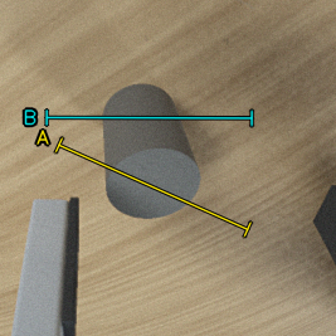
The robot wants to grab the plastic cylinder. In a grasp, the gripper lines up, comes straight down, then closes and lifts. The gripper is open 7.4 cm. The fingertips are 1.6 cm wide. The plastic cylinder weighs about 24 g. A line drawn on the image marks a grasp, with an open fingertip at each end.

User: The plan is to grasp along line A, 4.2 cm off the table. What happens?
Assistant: The fingers miss it, and close on air.
